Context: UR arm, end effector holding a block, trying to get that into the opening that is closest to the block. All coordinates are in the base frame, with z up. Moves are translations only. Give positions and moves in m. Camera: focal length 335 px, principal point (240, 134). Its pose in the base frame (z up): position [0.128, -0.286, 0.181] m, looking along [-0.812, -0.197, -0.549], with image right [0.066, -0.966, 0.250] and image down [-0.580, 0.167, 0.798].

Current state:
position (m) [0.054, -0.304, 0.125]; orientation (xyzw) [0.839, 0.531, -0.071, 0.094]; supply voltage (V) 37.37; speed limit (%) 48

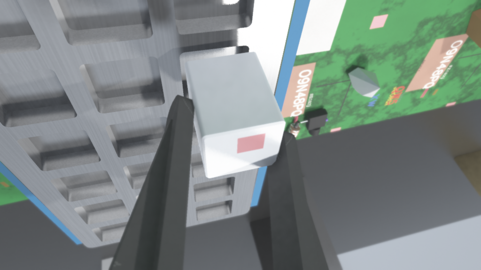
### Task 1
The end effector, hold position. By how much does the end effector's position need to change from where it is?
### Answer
[0.000, 0.000, 0.000]
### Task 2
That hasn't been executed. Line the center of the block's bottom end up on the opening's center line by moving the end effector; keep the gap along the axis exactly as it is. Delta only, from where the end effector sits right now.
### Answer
[-0.005, 0.000, 0.000]
